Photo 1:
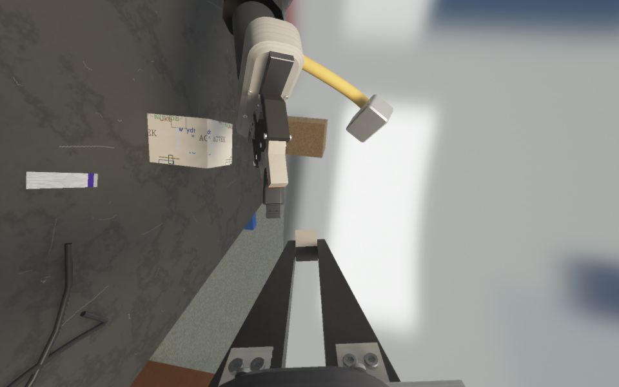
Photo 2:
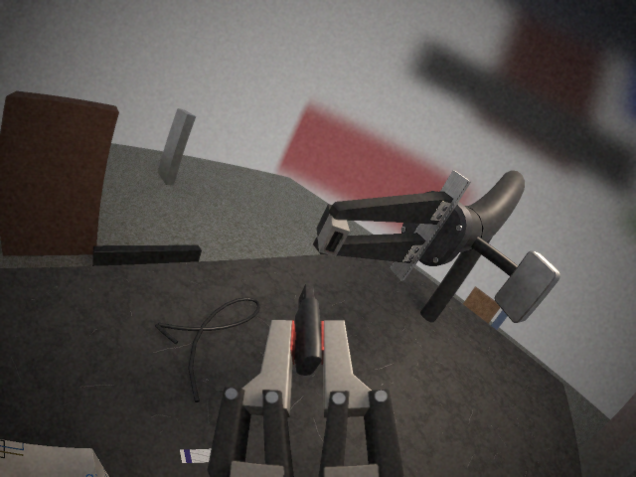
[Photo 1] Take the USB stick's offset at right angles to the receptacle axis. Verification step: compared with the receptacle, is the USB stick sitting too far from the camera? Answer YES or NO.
YES
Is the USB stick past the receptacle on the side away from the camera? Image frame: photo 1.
Yes
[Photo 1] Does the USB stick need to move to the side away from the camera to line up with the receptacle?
No
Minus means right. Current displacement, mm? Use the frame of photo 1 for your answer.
27 mm
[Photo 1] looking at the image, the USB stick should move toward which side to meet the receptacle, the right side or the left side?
the right side
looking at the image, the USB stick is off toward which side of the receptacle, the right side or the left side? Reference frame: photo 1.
the left side
